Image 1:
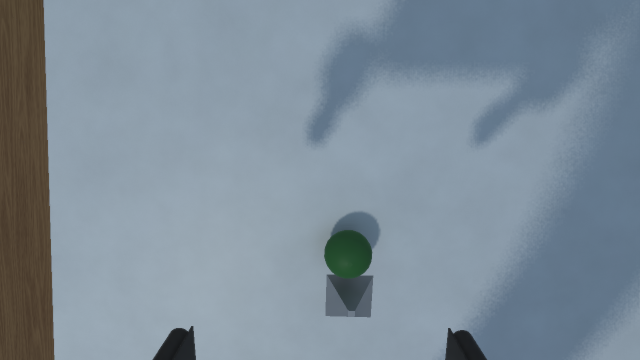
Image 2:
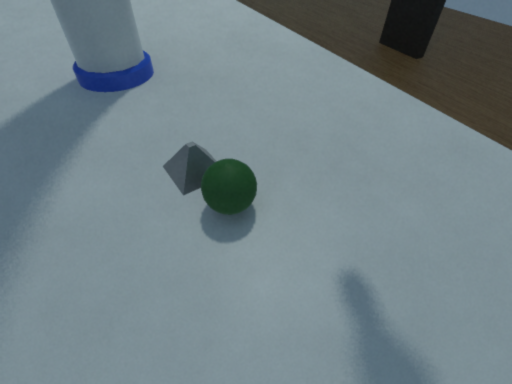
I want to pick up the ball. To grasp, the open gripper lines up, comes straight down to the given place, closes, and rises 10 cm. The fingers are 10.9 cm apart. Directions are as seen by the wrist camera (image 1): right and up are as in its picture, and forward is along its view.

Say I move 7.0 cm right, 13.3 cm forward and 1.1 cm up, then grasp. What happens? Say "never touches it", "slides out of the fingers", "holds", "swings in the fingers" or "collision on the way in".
collision on the way in

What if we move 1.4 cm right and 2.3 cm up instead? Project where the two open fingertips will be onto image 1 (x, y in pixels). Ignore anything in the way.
[227, 290] and [479, 292]

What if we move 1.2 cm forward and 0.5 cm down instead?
[203, 342] and [437, 344]

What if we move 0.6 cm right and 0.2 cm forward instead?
[209, 341] and [457, 343]

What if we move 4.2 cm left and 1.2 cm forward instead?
[114, 331] and [347, 333]

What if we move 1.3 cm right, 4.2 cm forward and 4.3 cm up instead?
[244, 230] and [442, 231]
